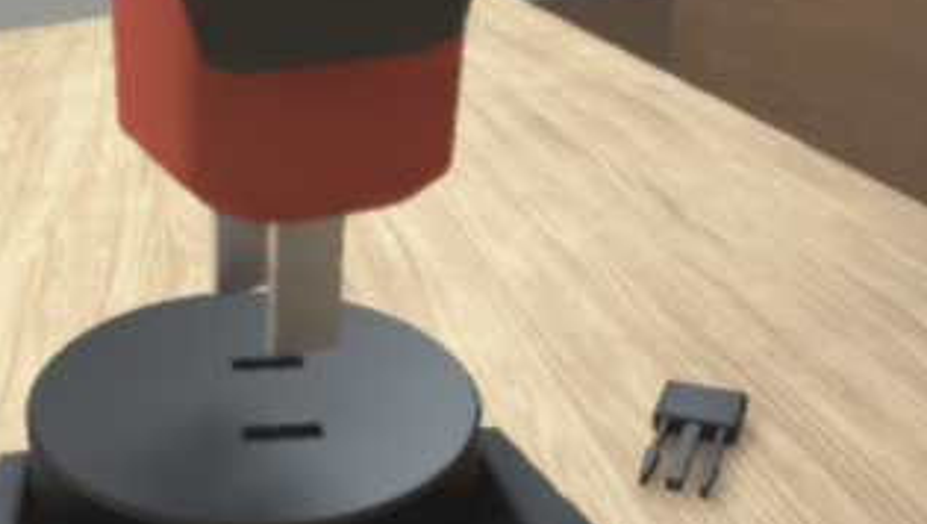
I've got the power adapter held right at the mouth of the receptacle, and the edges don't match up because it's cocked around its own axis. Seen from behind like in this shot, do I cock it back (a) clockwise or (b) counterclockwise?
a
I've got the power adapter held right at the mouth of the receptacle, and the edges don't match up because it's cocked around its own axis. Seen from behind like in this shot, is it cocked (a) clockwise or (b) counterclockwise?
b
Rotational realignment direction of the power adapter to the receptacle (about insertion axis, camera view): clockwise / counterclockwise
clockwise
